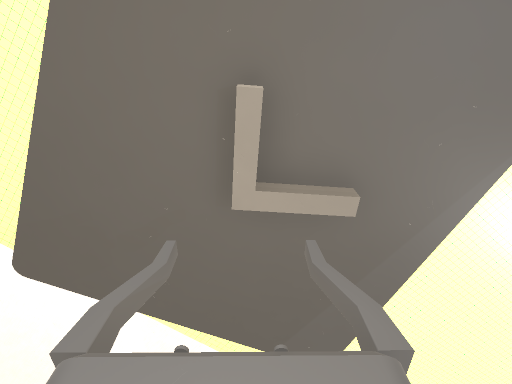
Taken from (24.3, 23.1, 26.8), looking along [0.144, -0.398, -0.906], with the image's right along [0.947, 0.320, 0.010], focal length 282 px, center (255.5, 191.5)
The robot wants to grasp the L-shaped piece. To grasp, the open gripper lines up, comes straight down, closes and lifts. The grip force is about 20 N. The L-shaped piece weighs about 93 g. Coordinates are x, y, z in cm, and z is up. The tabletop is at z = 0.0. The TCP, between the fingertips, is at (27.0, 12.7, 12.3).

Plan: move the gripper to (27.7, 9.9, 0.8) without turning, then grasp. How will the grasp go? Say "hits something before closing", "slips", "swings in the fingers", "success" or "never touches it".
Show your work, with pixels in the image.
Open fingertips: (205, 204) and (282, 203)
Their height above the table: 0.8 cm
Way in: a finger hits the L-shaped piece at (284, 205).
Answer: hits something before closing
